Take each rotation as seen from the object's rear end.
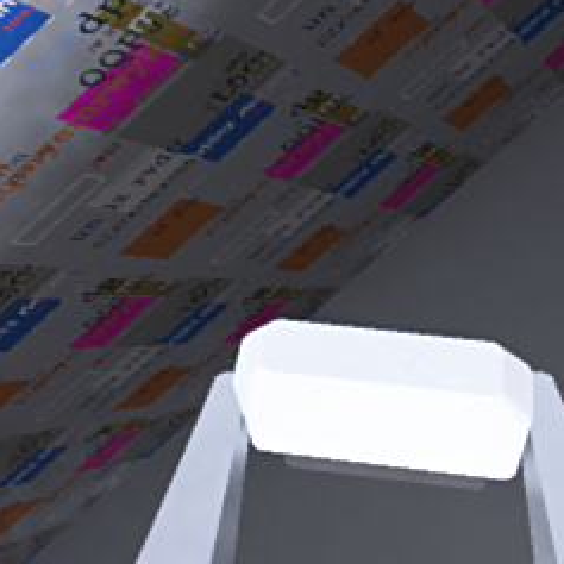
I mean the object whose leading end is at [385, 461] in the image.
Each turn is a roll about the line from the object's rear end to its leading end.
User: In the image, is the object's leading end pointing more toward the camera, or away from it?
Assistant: Away
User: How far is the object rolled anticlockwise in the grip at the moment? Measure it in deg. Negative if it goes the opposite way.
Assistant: -6
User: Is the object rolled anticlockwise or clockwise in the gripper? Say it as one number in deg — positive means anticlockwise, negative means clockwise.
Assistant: -6
